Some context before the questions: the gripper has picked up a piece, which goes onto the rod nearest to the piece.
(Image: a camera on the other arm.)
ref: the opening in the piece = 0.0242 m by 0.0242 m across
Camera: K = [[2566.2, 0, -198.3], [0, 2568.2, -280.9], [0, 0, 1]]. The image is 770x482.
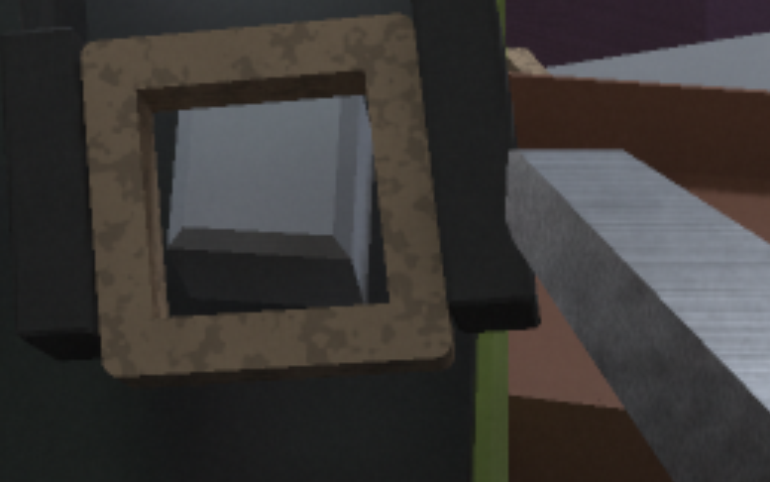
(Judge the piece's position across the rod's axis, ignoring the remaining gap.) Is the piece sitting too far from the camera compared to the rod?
No
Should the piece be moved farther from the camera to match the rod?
Yes
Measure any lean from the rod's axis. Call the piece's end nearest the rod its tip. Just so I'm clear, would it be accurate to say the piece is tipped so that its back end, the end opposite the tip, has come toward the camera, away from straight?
Yes
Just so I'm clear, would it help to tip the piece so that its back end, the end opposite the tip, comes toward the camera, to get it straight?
No
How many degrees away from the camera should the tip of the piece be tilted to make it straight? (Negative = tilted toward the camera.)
-10°
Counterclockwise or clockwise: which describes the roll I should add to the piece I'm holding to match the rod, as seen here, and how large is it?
Clockwise, 8°.
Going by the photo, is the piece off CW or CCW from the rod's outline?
It's off 8° CCW.
